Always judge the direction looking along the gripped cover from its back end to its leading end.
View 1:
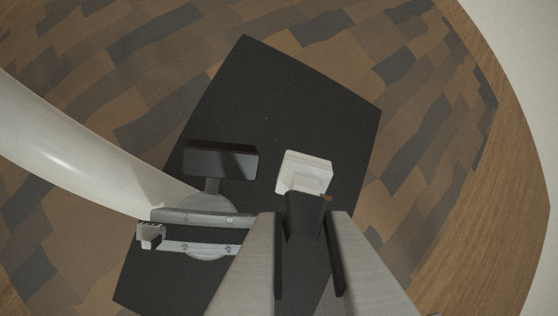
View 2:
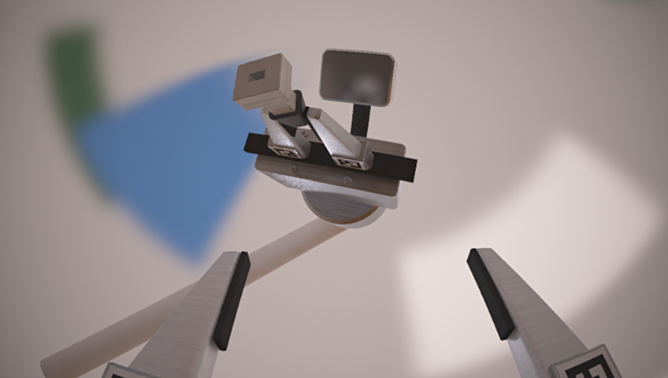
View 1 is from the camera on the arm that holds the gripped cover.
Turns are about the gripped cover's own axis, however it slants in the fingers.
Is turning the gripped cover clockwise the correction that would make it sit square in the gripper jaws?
no

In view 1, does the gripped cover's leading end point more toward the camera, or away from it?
away

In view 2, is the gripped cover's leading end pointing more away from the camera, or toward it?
toward

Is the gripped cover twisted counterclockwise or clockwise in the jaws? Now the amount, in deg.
15 degrees clockwise
